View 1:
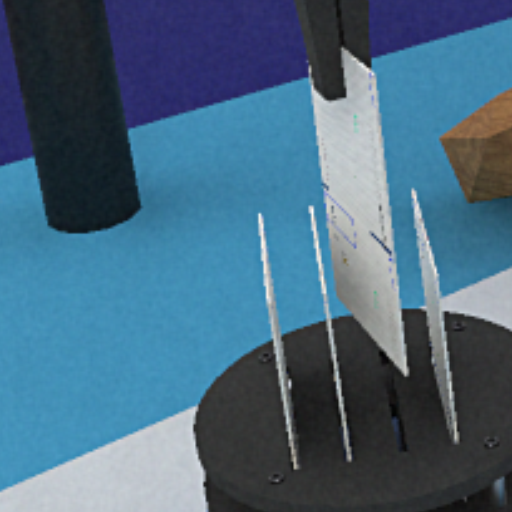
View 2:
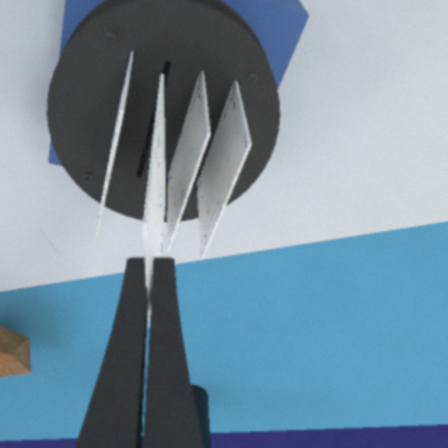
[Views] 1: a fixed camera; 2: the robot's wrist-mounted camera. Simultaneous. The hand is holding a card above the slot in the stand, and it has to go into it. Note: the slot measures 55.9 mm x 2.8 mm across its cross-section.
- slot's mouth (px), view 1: (392, 398)
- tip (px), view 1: (370, 334)
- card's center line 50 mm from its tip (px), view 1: (351, 169)
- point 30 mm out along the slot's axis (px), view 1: (380, 307)
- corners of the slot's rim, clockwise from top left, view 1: (378, 351), (387, 349), (408, 450), (398, 452)
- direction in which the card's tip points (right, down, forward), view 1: [0.09, 0.93, 0.35]
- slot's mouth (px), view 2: (152, 124)
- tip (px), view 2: (163, 142)
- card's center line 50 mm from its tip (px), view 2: (156, 220)
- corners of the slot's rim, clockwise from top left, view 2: (165, 60), (171, 62), (141, 177), (136, 176)
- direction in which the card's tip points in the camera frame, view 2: [0.03, -0.72, 0.70]
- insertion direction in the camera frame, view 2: [0.00, -0.70, 0.71]
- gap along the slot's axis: 25.5 mm
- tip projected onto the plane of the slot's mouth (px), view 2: (164, 113)
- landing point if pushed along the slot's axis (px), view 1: (381, 412)
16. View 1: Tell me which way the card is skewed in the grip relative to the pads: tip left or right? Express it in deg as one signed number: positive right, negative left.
-2
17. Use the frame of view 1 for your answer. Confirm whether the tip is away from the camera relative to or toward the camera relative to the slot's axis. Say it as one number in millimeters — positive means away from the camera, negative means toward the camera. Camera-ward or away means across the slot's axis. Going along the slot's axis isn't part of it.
-6.4
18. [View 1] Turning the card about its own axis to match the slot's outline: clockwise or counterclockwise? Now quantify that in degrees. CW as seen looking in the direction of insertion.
clockwise, 15°
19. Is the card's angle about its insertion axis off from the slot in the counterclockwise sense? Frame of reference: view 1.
Yes.
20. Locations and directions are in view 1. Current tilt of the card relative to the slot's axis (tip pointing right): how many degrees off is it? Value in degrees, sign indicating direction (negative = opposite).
-1
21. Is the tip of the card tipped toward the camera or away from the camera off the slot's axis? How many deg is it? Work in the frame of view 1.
toward, 2°
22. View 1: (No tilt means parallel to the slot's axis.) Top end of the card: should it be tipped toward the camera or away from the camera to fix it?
toward
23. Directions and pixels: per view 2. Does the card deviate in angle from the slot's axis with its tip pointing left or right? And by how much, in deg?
right, 2°
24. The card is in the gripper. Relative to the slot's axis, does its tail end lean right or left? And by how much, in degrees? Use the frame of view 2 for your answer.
left, 2°
